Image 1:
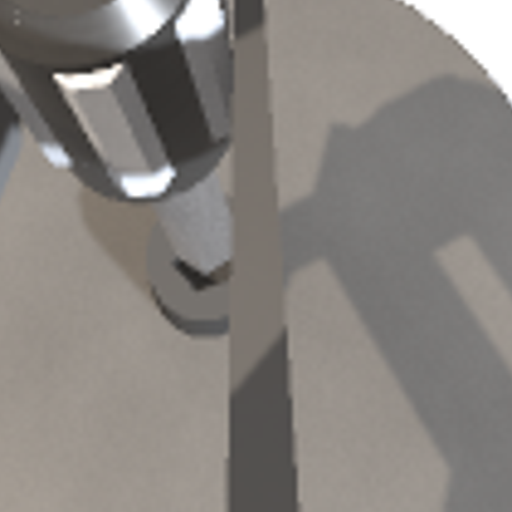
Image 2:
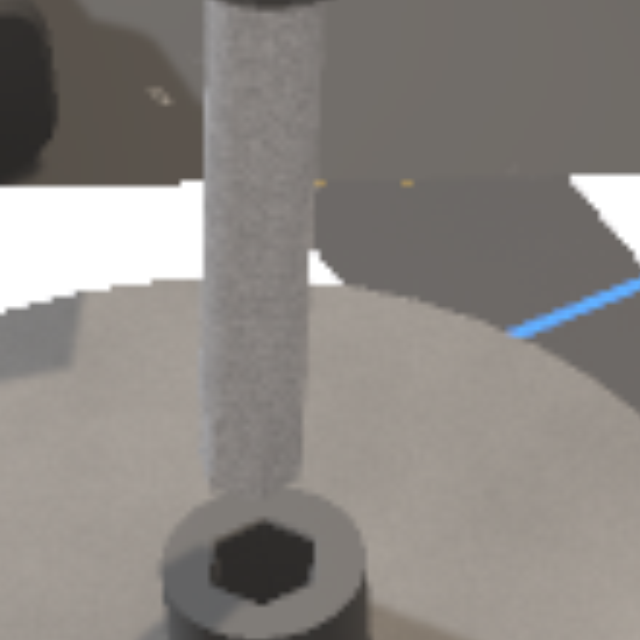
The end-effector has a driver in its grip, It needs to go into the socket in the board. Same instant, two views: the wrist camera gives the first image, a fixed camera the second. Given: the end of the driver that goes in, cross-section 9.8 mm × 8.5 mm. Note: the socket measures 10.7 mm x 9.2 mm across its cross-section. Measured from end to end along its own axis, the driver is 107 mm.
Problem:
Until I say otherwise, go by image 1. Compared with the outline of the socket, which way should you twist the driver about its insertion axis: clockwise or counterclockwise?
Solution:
Twist it clockwise.
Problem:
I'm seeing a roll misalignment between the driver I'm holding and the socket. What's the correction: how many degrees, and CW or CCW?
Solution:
14° CW
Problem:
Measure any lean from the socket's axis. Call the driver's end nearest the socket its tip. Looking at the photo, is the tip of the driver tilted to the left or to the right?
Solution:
To the right.
